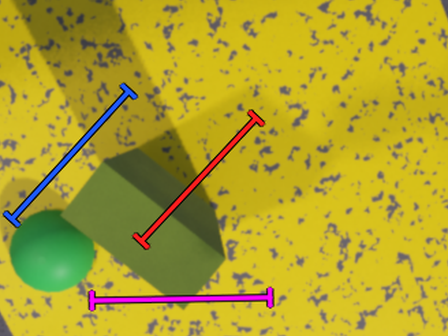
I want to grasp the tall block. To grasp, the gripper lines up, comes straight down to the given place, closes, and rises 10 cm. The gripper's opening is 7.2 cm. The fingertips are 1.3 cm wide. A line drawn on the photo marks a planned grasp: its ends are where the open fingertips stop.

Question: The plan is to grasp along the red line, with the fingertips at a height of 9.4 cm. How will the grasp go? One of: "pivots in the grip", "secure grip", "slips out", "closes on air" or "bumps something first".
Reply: bumps something first
